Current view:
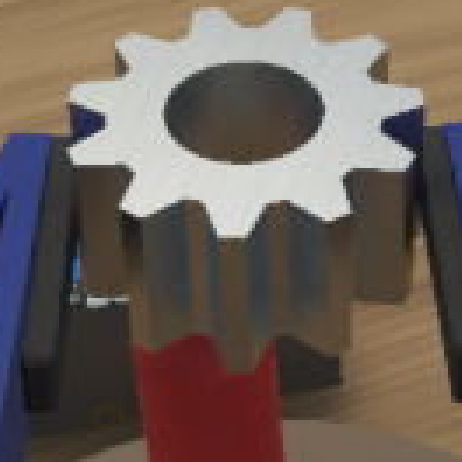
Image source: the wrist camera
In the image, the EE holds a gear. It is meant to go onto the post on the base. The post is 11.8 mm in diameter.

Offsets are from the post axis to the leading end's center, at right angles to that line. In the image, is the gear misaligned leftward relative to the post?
No
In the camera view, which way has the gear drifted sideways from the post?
To the right
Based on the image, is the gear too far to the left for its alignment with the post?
No
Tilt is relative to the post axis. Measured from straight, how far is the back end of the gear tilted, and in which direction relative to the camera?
2°, toward the camera
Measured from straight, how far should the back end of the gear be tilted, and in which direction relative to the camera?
2°, away from the camera
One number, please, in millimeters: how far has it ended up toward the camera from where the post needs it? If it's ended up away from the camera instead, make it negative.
+1.7 mm
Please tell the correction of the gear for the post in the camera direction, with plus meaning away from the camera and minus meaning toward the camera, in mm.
+1.7 mm
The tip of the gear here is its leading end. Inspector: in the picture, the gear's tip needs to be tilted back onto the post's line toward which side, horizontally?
Right
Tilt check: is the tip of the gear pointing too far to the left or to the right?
left
